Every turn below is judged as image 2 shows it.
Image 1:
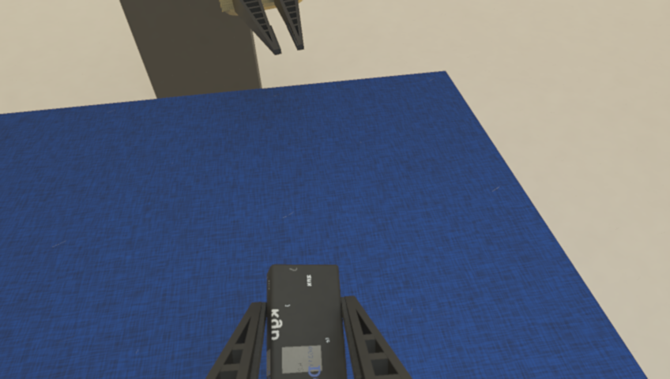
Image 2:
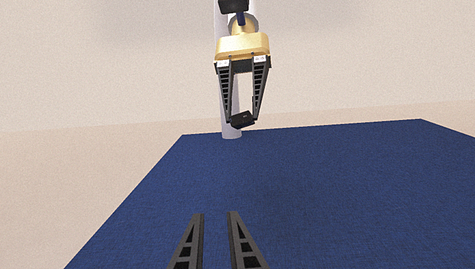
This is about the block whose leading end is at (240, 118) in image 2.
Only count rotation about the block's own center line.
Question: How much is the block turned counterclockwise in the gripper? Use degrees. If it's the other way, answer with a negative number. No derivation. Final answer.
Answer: 12
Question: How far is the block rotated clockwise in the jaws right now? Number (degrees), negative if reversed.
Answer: -12
